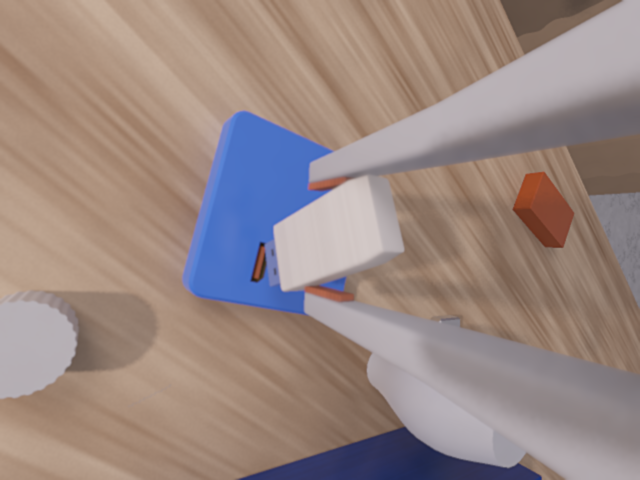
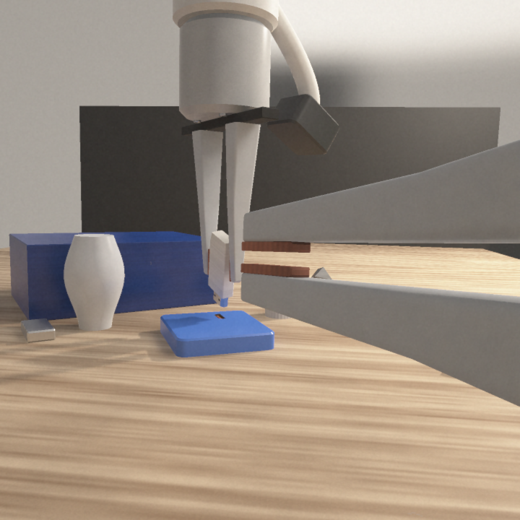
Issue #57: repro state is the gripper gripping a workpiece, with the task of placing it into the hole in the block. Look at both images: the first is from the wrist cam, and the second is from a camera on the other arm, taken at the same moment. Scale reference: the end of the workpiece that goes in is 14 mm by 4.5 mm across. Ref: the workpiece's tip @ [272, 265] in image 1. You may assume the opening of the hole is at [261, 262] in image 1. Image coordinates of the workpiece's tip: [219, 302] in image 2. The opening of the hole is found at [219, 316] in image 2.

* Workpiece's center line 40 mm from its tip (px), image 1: [358, 225]
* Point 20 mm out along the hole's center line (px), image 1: [287, 268]
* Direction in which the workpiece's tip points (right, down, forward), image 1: [-0.62, 0.30, 0.72]
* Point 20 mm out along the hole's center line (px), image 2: [219, 287]
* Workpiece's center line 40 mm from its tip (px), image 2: [222, 249]
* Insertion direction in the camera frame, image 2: [-0.02, 0.99, 0.12]
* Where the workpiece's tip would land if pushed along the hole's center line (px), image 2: [219, 316]
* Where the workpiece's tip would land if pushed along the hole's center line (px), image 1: [261, 262]
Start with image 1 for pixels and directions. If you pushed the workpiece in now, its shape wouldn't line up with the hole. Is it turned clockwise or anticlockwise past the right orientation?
It's turned anticlockwise past it.
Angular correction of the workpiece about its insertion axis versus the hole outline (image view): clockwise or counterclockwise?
clockwise
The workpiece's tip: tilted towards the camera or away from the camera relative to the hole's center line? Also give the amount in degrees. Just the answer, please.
Towards, 4°
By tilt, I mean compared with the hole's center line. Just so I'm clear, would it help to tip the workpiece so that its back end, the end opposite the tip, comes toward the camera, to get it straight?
Yes
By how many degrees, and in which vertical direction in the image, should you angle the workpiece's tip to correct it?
20° up
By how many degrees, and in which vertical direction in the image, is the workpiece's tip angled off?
20° down
